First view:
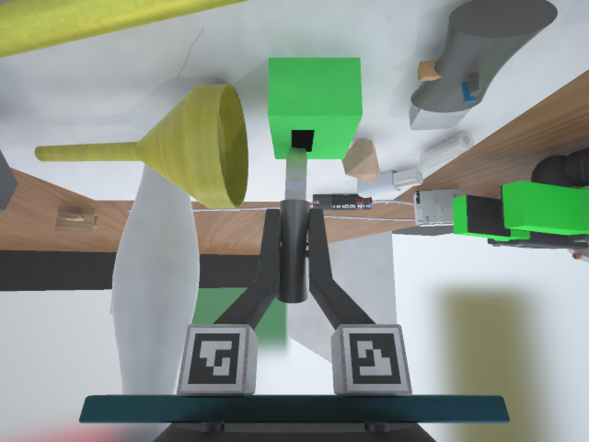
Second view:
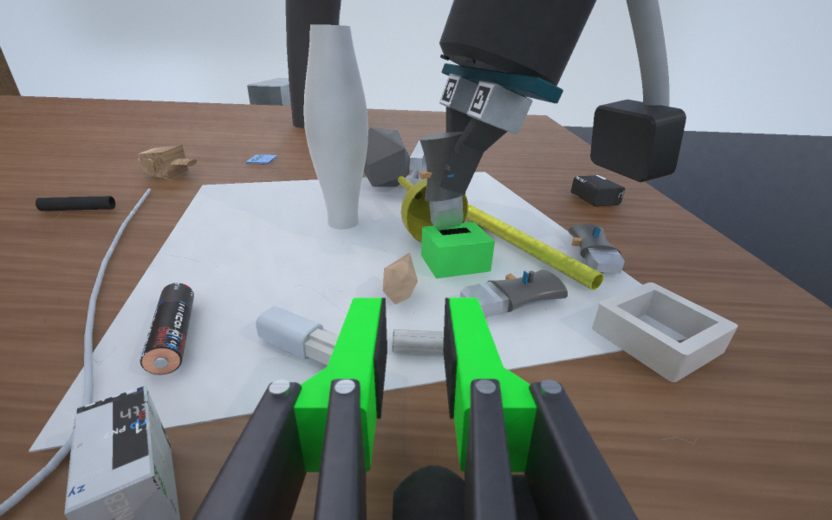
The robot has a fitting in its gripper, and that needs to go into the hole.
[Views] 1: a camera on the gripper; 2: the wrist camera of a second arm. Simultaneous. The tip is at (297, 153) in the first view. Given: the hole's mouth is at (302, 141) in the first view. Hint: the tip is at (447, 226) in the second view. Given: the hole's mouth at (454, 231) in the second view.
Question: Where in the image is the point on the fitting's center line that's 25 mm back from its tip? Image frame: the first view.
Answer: (294, 219)
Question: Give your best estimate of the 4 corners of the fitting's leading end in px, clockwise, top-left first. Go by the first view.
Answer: (289, 147), (305, 148), (304, 158), (289, 158)
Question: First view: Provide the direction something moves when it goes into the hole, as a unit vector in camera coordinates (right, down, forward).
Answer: [0.00, -0.99, 0.17]
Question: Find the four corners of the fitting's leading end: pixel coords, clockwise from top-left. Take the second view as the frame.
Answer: (435, 227), (456, 222), (460, 225), (438, 230)
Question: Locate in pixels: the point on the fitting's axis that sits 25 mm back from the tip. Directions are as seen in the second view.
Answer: (444, 186)
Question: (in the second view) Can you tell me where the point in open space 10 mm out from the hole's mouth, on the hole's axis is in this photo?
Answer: (455, 215)
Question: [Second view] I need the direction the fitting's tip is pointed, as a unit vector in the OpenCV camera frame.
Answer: [0.10, 0.87, 0.48]
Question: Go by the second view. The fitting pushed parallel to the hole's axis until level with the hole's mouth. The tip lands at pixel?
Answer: (447, 230)
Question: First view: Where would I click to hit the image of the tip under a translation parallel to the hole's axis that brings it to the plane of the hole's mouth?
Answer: (297, 146)
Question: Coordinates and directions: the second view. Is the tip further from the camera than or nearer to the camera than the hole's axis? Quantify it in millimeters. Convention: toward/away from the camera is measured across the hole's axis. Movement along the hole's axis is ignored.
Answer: 0.1 mm further
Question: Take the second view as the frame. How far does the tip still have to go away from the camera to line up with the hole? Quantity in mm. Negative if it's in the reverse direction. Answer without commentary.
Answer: -0.1
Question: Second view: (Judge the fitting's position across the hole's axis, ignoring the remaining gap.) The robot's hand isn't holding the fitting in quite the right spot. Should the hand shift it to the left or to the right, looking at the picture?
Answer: It should shift it to the right.
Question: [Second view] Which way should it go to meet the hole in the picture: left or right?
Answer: Right
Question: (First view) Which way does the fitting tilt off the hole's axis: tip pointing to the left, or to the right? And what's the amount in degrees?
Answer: 2.3 deg right
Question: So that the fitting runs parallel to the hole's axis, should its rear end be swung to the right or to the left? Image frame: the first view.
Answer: Right
